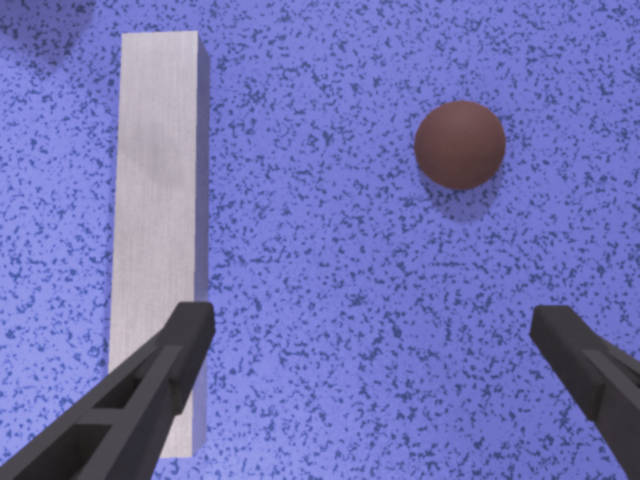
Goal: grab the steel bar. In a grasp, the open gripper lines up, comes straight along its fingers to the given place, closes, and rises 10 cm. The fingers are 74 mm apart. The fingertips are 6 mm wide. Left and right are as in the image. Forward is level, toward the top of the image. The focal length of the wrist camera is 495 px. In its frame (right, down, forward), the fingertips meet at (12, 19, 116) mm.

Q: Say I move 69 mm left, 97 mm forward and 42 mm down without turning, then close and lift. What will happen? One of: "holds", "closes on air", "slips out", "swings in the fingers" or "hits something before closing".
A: swings in the fingers
